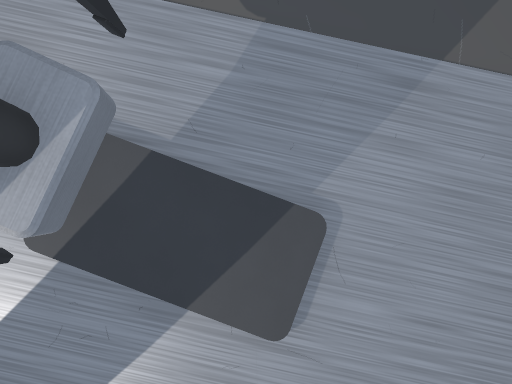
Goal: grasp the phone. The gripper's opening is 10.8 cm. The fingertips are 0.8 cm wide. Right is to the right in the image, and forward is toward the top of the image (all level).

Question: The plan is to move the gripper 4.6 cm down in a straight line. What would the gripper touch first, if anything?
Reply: Nothing
